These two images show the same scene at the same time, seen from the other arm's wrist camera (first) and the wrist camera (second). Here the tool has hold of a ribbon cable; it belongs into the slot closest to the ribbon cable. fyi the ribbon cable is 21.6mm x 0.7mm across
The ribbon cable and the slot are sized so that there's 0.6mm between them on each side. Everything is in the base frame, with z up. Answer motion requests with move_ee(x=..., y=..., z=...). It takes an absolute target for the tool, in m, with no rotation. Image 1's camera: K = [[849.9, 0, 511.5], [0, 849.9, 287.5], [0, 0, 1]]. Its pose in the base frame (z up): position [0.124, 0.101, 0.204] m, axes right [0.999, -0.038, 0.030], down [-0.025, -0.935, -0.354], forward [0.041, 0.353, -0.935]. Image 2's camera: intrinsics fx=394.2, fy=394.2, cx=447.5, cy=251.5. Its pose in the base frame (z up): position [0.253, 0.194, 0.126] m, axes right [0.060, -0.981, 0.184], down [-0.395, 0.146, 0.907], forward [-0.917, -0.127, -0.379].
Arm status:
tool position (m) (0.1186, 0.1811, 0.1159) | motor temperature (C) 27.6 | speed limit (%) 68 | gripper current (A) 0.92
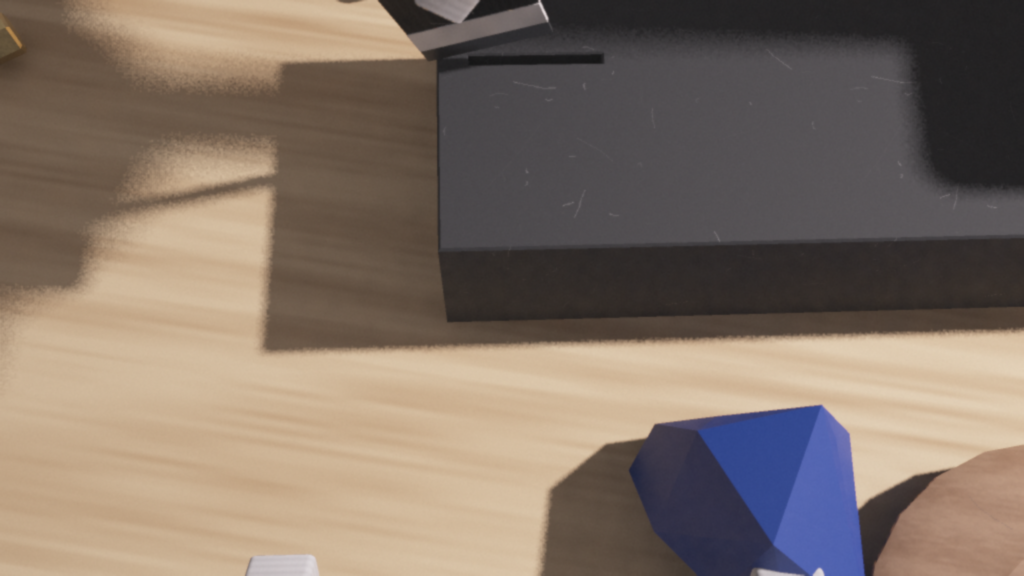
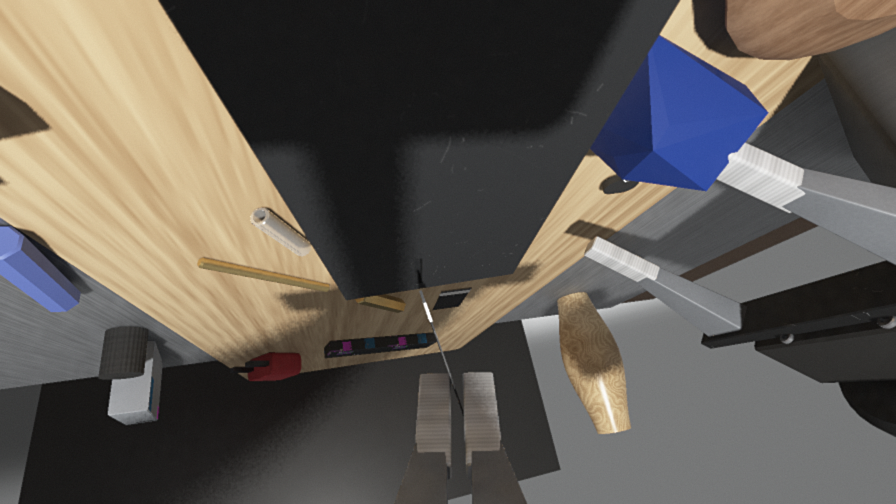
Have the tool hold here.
move_ee(x=0.1186, y=0.1811, z=0.1159)

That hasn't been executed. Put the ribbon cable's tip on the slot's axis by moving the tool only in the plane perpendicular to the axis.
move_ee(x=0.1265, y=0.1808, z=0.1159)
